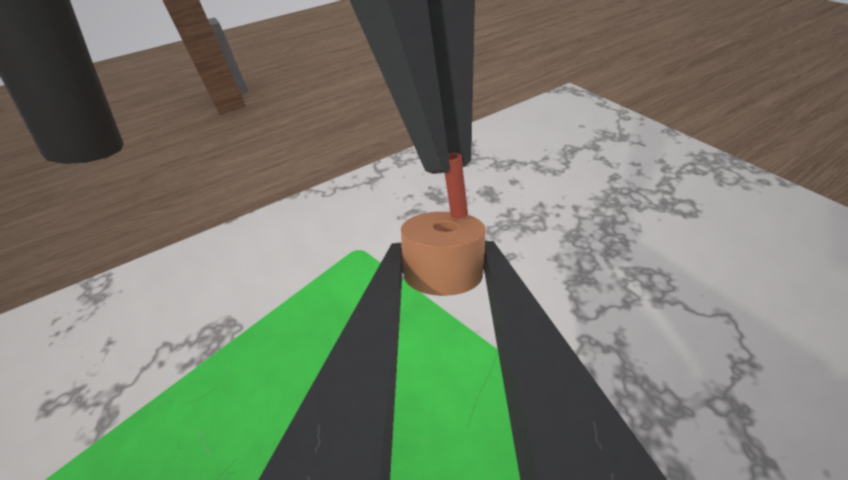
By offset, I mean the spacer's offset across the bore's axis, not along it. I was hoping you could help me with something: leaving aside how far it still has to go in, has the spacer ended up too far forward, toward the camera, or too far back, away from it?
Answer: back

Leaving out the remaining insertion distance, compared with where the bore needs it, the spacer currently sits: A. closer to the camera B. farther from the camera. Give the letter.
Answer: B

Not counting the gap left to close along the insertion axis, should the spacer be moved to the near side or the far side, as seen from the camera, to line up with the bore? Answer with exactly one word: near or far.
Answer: near

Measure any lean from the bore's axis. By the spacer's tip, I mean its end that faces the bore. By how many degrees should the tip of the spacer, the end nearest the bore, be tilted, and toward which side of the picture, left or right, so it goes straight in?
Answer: 7° to the left

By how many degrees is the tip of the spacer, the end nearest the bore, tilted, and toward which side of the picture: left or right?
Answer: 7° to the right

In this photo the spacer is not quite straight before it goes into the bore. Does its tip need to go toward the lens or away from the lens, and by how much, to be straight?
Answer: Toward the lens, 9°

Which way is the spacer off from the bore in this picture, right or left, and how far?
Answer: Right, 5.1 mm

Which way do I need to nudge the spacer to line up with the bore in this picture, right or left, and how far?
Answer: Left, 5.1 mm

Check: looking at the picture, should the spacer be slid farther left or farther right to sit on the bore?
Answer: Farther left
